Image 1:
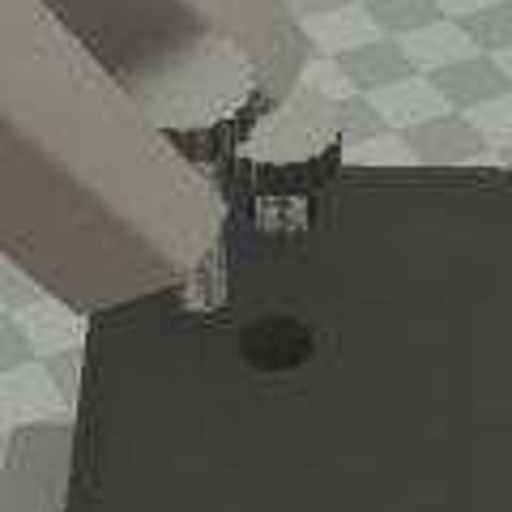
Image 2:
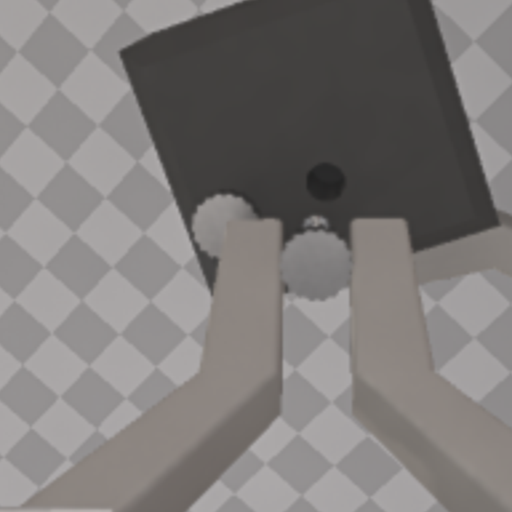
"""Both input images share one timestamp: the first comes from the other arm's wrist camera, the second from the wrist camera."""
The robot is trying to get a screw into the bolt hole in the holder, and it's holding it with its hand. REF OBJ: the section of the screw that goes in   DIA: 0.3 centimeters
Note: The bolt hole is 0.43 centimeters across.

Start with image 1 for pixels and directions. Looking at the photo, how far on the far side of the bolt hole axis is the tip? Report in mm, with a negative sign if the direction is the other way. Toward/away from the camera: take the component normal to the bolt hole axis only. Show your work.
Image 1: tip at (200,293), bolt hole at (275,342)
Image 2: tip at (316,228), bolt hole at (325,182)
Let g be the gap along the axis, d the offset away from image 1's camera, and s the offset to the right in image 1
s ≈ -4.1 mm
In image 1 it looks 2.8 mm out along the axis: 0.68 g + 0.73 d + 0.02 s = 2.8
In image 2 it looks 0.3 mm across the axis (right is positive): -0.79 d - 0.62 s = 0.3
Solving: g = 1.2 mm, d = 2.8 mm
So: 2.8

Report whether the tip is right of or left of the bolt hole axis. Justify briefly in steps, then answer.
Tip at (200,293), bolt hole at (275,342)
Gap along the axis ≈ 1.2 mm
Pushed straight in, it lands at (201,308)
Its miss has a component of 71.7 px left
Scale that way ≈ 17.59 px/mm
Offset = 71.7 / 17.59 = 4.1 mm
So: Left

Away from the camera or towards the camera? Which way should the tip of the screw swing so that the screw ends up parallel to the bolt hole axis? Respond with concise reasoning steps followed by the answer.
Tip at (200,293)
10 mm back along its center line: (191,169)
If it were straight, that would be at (191,160)
The difference has a component of 8.9 px towards the camera
At about 13.01 px/mm, that's 8.9 / 13.01 = 0.7 mm
Its rear end leans asin(0.7 / 10) = 4° that way, so its tip points away from the camera
So: Towards

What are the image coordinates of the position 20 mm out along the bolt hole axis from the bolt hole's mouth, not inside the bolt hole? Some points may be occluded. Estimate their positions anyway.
(266,60)

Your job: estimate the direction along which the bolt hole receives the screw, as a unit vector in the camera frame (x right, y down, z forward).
[-0.01, 0.59, 0.81]

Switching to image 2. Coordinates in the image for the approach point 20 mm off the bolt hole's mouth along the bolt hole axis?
(314,227)

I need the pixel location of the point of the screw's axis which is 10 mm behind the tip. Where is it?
(316,250)

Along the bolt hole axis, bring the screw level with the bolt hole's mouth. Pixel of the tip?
(316,226)
